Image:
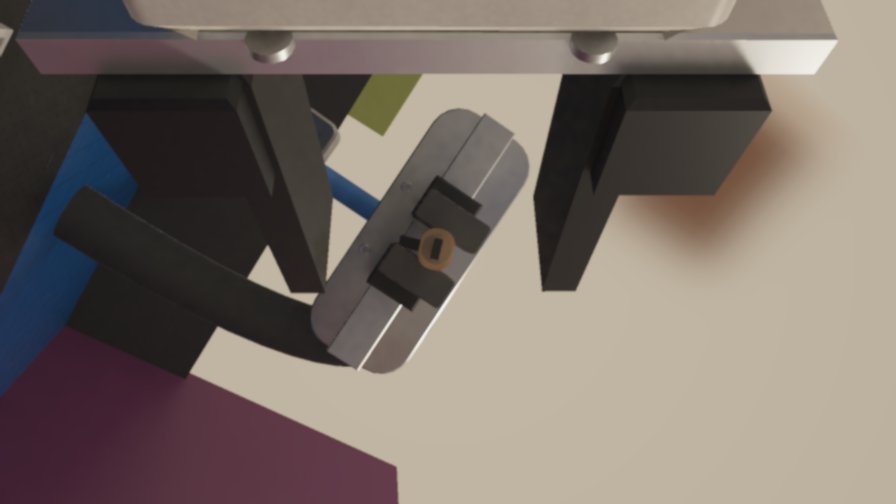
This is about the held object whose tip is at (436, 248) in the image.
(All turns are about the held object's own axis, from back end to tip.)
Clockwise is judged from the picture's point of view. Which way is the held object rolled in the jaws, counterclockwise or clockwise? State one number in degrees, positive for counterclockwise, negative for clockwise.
20

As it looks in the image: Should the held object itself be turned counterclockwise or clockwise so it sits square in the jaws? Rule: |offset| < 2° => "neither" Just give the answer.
Clockwise

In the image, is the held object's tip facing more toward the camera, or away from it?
Toward

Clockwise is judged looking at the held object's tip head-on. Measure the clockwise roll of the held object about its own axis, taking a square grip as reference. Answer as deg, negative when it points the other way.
-20
